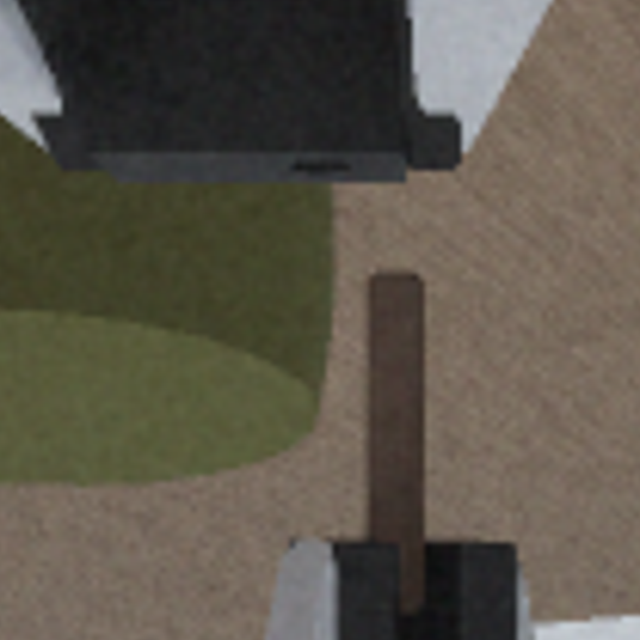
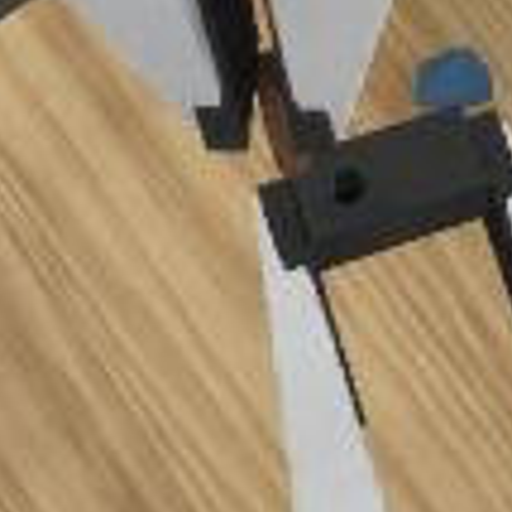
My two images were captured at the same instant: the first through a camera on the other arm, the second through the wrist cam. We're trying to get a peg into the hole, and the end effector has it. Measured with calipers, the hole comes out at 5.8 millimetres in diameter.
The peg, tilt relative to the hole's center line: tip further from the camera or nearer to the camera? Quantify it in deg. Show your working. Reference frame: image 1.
If it were straight, the peg would be seen about 82° from end-on
It's seen about 82° from end-on
Its rear end leans 82 - 82 = 0°
So: 0°
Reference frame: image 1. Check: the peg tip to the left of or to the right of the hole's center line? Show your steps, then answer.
Tip at (396, 272), hole at (320, 166)
Gap along the axis ≈ 10.1 mm
Pushed straight in, it lands at (396, 172)
Its miss has a component of 76.4 px to the right
Scale that way ≈ 10.16 px/mm
Offset = 76.4 / 10.16 = 7.5 mm
So: right
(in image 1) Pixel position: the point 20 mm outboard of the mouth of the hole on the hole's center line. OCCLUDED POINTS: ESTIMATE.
(316, 372)
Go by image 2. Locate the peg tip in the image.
(293, 161)
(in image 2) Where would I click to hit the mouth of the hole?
(348, 186)
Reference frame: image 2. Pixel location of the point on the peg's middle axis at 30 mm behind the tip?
(272, 71)
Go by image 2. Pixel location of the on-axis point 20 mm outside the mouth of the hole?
(342, 134)
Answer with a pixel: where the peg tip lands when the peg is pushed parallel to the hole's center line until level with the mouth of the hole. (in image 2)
(298, 186)
